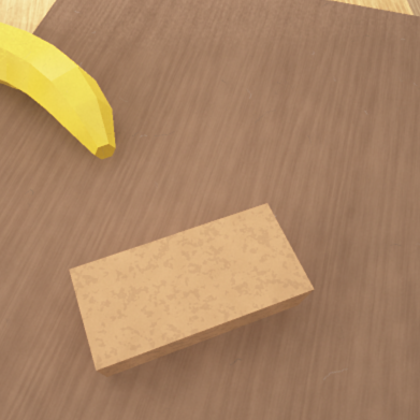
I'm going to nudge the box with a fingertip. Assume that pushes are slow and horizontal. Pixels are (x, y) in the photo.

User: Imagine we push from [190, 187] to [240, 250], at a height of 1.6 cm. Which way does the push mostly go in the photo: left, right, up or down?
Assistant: down

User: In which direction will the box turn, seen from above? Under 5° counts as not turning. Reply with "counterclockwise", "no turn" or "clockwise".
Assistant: clockwise
